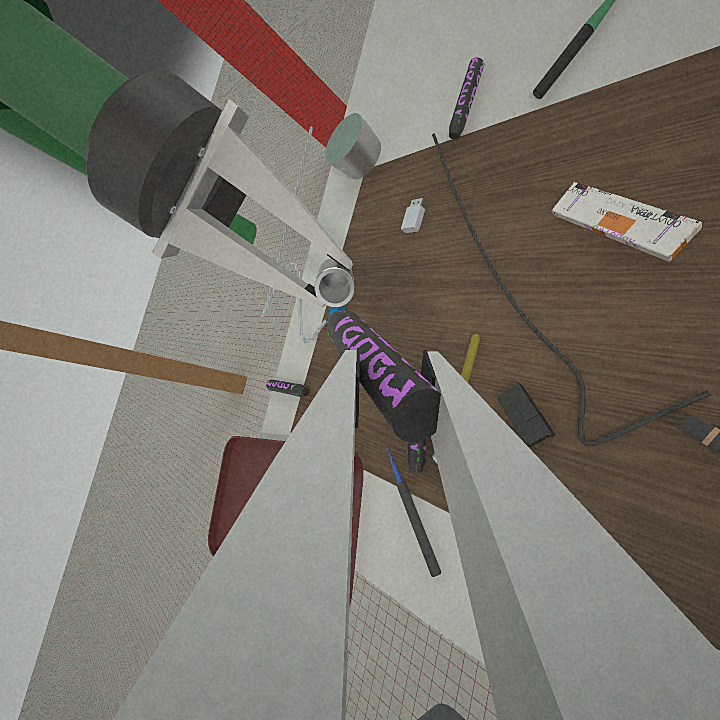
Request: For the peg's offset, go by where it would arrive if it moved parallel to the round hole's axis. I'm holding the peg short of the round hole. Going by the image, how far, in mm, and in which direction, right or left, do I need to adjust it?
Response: 3 mm, left

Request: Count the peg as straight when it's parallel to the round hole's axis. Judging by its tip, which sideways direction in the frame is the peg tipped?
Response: Left

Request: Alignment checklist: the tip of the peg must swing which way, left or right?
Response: right

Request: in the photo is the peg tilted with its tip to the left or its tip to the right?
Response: left
